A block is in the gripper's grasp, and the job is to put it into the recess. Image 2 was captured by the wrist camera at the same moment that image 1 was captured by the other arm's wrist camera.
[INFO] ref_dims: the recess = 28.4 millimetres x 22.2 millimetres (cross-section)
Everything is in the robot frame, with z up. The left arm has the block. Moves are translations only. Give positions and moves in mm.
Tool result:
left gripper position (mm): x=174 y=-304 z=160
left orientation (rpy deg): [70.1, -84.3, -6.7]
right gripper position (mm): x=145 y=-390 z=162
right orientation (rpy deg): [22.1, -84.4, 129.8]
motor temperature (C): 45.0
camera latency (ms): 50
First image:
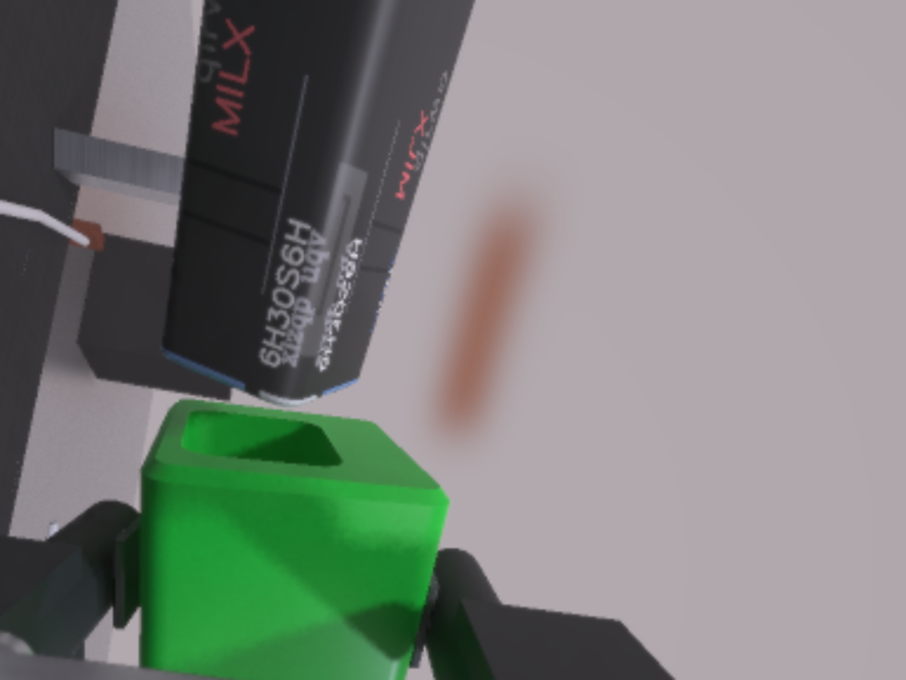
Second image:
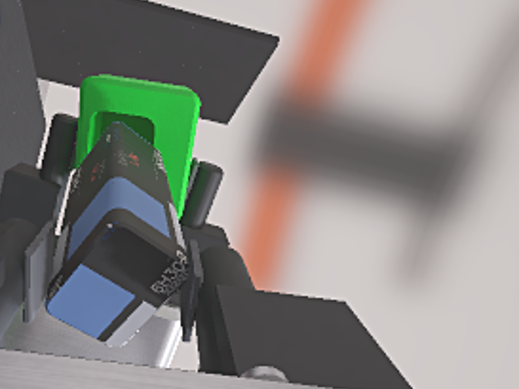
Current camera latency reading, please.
50 ms
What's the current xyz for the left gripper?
x=174 y=-304 z=160
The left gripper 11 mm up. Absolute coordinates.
x=174 y=-304 z=171
